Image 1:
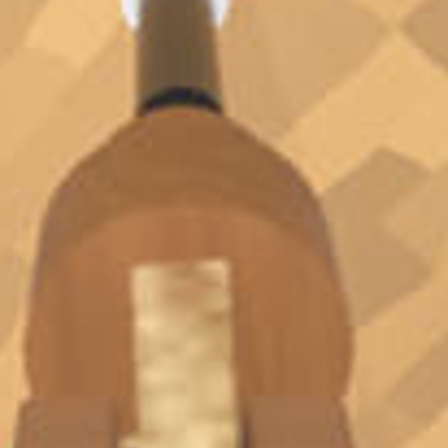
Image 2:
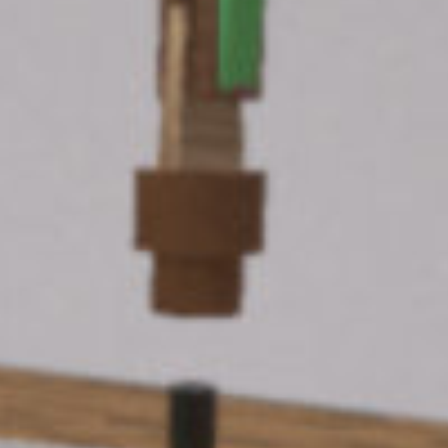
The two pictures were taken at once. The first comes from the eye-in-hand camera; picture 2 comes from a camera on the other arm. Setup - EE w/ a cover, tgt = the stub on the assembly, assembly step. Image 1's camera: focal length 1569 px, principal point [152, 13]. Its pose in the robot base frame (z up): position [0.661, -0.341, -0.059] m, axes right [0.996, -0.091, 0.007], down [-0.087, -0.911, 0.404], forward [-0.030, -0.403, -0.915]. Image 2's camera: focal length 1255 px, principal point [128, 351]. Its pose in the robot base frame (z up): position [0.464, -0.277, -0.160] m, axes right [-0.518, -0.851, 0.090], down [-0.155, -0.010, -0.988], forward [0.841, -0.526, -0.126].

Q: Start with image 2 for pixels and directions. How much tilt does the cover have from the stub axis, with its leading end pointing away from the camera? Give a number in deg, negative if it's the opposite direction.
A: 0
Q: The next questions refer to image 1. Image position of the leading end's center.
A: [181, 195]
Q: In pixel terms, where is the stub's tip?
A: [180, 131]
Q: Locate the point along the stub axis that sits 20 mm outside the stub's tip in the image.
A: [184, 224]
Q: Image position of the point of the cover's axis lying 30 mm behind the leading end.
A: [189, 378]
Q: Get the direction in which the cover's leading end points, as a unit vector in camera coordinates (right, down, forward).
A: [0.00, -0.33, 0.94]
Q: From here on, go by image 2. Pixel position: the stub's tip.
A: [193, 386]
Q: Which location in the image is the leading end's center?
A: [196, 312]
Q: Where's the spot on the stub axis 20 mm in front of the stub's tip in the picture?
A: [196, 281]
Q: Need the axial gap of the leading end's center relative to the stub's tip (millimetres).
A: 14.3 mm
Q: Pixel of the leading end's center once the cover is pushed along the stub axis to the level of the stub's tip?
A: [193, 386]
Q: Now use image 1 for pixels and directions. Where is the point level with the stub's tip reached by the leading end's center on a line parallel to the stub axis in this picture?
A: [178, 131]
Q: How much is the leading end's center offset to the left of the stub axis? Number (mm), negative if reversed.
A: 0.2
